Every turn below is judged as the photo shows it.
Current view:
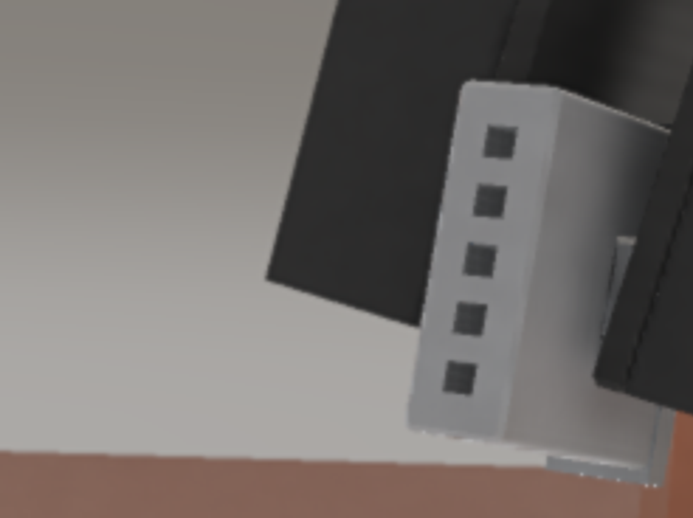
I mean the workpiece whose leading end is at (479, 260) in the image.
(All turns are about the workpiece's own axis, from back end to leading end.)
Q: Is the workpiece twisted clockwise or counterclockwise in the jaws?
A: counterclockwise
